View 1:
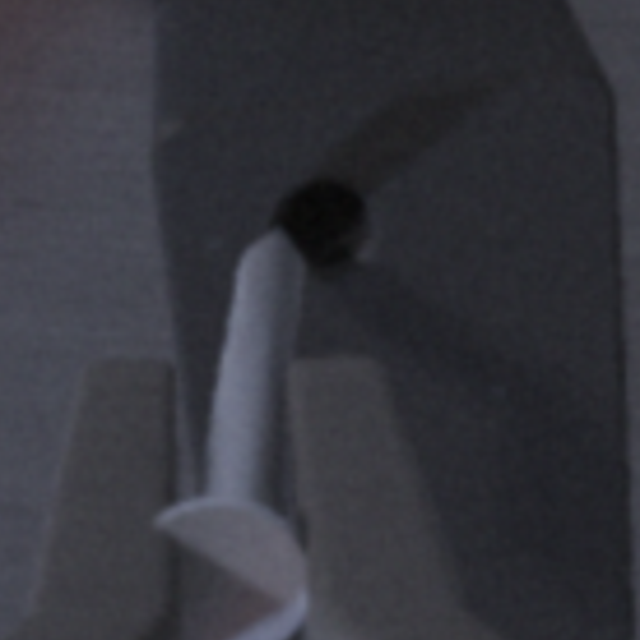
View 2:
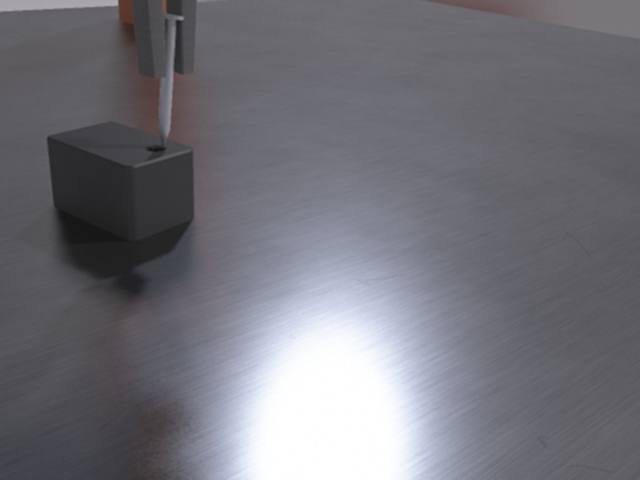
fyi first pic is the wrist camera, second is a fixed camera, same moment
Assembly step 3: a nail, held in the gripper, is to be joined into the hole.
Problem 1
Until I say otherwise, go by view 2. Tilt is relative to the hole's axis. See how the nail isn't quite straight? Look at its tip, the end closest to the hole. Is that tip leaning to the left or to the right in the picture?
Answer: Left
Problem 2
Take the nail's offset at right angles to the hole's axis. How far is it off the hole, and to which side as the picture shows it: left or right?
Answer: 2.7 mm to the right
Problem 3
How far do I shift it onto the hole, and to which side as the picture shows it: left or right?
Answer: 2.7 mm to the left
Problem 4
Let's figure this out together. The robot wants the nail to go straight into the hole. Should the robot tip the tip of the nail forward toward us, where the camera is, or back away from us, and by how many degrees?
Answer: Back away from us, 4 degrees.
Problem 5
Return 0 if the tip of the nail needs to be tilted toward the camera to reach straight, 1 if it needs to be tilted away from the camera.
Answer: 1
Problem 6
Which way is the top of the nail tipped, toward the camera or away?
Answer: away
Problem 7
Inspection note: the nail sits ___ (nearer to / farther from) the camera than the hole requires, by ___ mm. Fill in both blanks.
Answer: Farther from, 1.9 mm
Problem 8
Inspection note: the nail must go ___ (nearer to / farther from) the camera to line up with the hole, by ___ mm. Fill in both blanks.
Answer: Nearer to, 1.9 mm
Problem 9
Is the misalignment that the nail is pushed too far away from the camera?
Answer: Yes
